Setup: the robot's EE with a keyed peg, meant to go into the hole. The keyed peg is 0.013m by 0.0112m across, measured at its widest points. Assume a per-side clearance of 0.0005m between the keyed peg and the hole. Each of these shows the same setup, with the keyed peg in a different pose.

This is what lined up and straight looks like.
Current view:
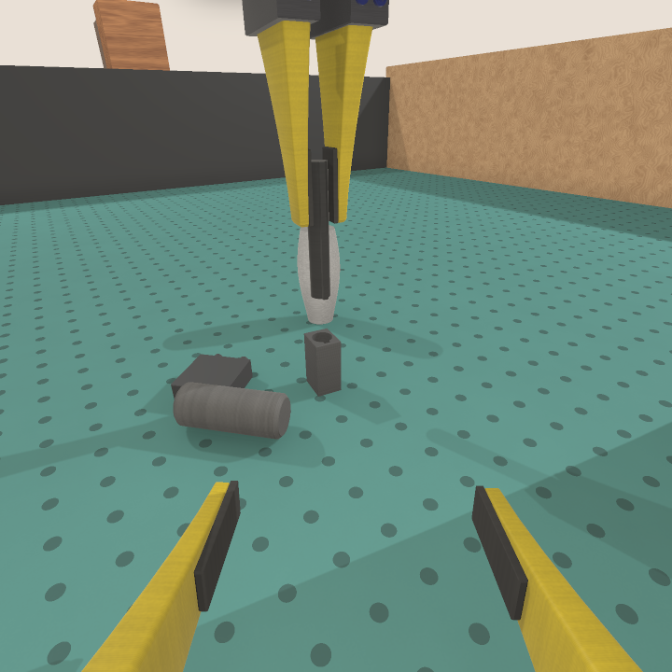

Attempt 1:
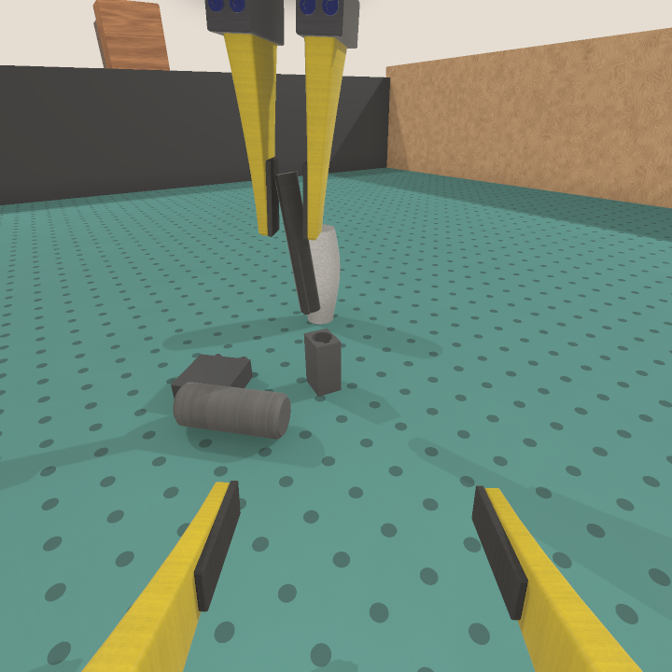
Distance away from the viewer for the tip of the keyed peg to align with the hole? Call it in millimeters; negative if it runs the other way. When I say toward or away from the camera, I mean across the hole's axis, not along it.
10

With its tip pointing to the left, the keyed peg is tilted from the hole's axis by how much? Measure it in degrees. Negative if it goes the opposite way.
-7

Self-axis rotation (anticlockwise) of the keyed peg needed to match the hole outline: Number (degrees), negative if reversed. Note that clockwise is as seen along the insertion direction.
40
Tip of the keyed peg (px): (310, 309)
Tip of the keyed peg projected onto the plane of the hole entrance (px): (312, 345)
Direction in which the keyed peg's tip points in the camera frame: [0.15, 0.90, 0.40]

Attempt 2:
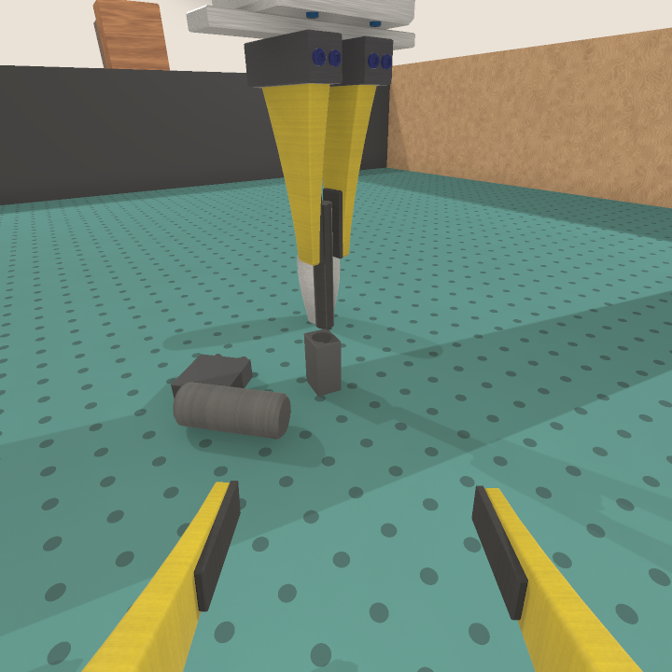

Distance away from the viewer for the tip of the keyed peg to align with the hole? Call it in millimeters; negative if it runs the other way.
-3

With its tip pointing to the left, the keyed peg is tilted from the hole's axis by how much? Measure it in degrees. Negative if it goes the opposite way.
0

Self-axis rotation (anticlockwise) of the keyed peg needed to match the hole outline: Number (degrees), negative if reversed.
2
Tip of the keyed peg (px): (324, 324)
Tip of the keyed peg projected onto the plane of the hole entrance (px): (325, 334)
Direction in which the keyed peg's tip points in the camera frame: [0.02, 0.88, 0.48]
